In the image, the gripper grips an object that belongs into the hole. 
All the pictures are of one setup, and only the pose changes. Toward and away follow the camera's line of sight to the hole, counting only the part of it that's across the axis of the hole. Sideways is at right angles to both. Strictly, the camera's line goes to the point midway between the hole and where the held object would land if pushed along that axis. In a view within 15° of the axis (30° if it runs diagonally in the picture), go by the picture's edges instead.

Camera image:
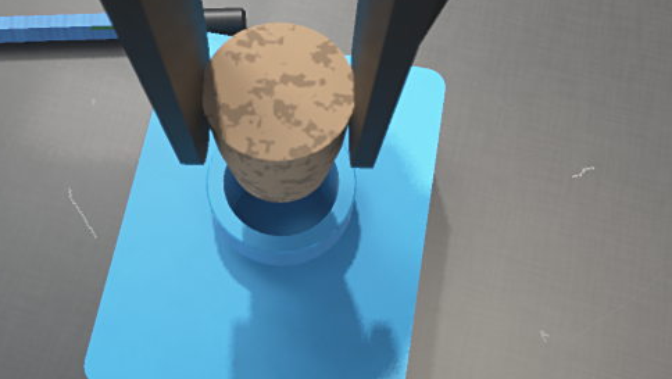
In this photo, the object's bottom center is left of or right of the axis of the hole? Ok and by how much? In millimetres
0.0 mm
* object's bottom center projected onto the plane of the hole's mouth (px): (281, 180)
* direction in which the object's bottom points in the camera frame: [0.00, 0.32, 0.95]

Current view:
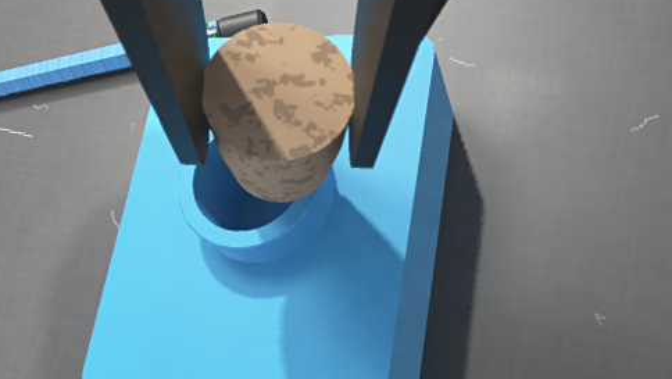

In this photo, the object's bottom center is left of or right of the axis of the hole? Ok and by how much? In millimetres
right, 7.8 mm
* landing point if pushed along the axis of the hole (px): (289, 165)
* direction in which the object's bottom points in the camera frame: [0.00, 0.32, 0.95]

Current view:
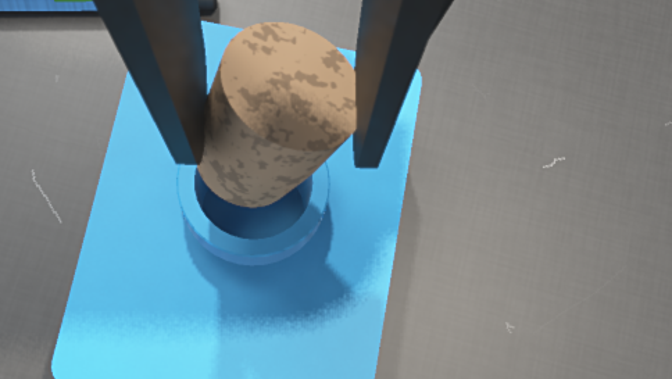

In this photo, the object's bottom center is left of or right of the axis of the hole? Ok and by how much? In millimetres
left, 1.7 mm
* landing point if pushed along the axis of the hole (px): (245, 178)
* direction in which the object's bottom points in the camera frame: [-0.36, 0.41, 0.84]

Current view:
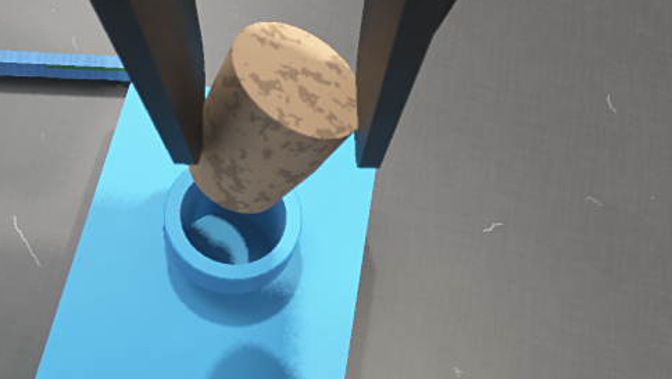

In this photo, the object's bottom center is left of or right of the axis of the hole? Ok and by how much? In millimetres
left, 1.5 mm
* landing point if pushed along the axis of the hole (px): (224, 231)
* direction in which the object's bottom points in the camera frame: [-0.47, 0.53, 0.71]

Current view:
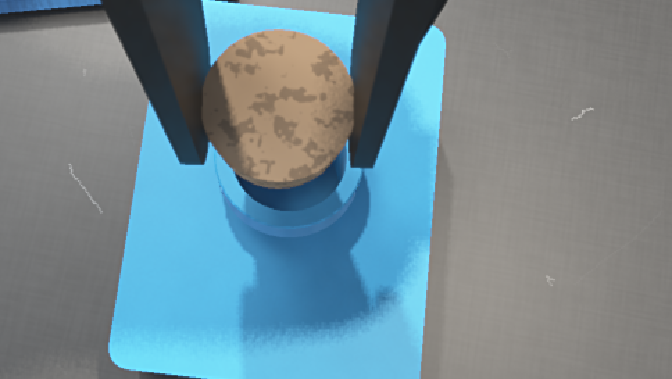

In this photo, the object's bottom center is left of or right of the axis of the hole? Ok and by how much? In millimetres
left, 2.1 mm
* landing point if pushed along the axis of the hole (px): (279, 156)
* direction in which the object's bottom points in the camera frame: [-0.02, 0.09, 1.00]
